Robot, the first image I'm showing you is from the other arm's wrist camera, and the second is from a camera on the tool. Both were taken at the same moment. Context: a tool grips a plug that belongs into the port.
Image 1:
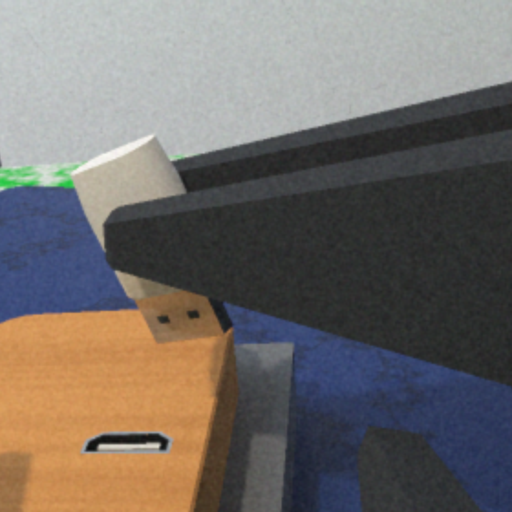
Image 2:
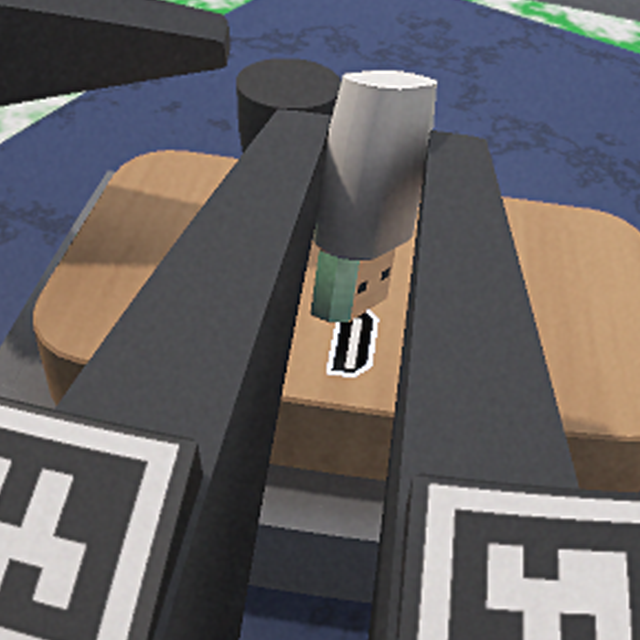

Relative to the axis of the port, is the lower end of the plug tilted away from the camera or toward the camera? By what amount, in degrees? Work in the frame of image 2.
toward, 18°
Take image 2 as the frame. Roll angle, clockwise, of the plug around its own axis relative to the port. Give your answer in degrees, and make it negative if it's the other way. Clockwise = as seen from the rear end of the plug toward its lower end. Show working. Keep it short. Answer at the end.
Across its lower end, its midline runs from (338, 299) to (369, 311)
Matched to the port, that would run from (336, 302) to (371, 308)
So it's rolled about 25° clockwise
So: 25
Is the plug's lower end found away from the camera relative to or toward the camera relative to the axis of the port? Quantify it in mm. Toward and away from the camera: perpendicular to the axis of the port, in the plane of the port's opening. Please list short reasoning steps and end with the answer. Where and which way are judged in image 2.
Image 2: lower end at (353, 305), port at (354, 339)
Image 1: lower end at (197, 332), port at (128, 442)
Let g be the gap along the axis, d the offset away from image 2's camera, and s the offset to the right in image 2
s ≈ -0.6 mm
In image 2 it looks 4.3 mm out along the axis: 0.7 g + 0.71 d = 4.3
In image 1 it looks 14.0 mm across the axis (right is positive): -0.96 d + 0.27 s = 14.0
Solving: g = 21.1 mm, d = -14.8 mm
So: toward, 14.8 mm
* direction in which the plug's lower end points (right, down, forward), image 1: [0.43, 0.79, 0.43]
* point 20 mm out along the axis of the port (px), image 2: (365, 240)
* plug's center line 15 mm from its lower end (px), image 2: (371, 194)
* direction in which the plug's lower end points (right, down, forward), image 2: [-0.18, 0.95, 0.25]
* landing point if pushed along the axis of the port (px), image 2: (343, 410)
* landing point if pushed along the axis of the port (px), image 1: (210, 441)
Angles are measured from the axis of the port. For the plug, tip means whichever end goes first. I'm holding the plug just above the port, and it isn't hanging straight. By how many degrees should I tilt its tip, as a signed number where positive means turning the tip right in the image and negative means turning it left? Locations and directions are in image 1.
-17°
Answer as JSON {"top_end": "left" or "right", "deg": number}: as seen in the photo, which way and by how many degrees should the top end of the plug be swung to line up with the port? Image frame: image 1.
{"top_end": "right", "deg": 17}
